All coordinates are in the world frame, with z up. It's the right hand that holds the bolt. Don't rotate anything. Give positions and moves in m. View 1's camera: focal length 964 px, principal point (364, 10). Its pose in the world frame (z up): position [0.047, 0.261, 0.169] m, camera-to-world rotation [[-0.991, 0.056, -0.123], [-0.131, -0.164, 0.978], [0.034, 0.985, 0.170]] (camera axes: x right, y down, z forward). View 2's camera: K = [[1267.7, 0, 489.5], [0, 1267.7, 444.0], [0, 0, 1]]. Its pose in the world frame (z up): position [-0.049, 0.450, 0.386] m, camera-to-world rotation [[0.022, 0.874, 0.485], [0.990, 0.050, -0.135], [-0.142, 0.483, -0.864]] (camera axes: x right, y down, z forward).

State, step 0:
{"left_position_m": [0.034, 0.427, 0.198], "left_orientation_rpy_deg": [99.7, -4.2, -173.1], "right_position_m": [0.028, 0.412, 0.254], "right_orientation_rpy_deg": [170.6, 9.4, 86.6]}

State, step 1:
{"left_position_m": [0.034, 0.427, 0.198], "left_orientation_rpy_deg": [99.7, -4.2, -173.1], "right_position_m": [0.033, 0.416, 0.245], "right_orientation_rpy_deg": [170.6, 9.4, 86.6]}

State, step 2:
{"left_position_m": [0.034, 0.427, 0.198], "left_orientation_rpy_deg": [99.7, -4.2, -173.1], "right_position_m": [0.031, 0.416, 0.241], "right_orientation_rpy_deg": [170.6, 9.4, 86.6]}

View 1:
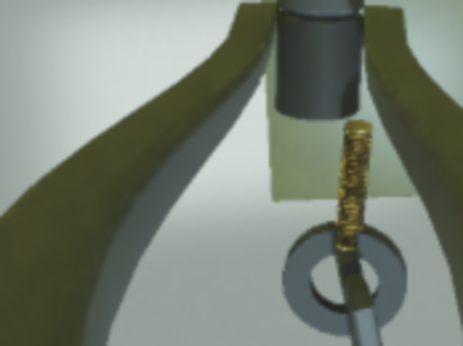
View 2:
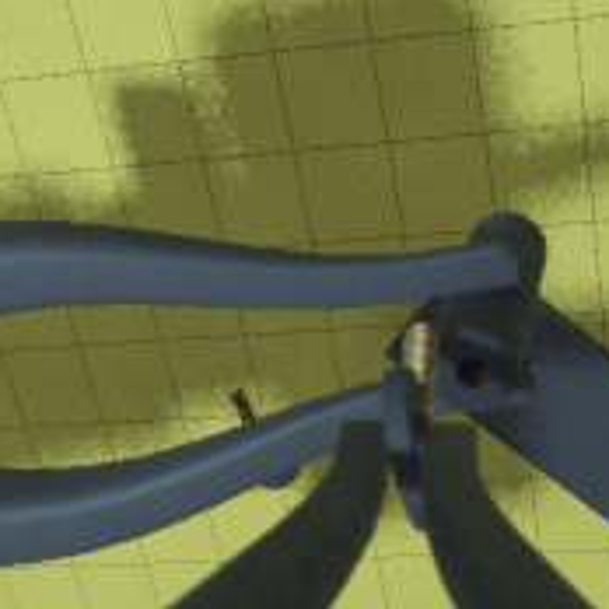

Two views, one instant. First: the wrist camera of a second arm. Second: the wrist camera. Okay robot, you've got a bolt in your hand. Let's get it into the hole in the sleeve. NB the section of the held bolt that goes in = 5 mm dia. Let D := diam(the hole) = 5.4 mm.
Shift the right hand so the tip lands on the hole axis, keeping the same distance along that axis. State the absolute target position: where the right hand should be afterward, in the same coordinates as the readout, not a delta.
[0.037, 0.423, 0.241]
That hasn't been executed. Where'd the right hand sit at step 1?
[0.033, 0.416, 0.245]
